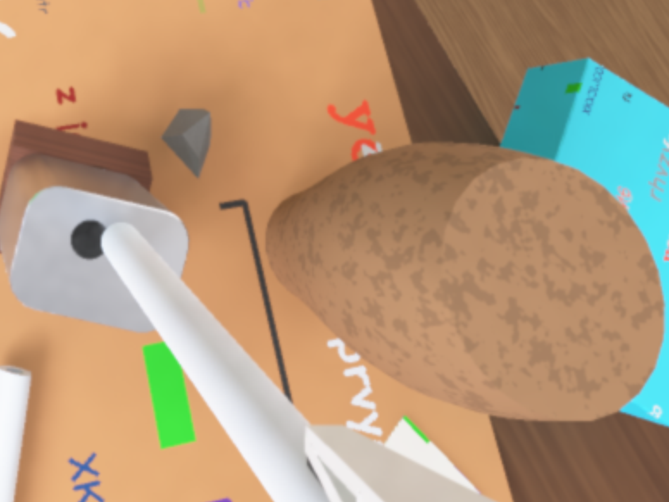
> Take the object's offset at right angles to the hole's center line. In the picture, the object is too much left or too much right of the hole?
Too much right

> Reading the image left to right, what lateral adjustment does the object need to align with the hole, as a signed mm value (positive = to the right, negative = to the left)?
-9.8 mm

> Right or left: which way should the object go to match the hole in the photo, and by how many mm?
Left, 9.8 mm

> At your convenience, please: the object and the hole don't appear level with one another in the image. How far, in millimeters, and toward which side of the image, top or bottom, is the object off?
Toward the bottom, 0.9 mm
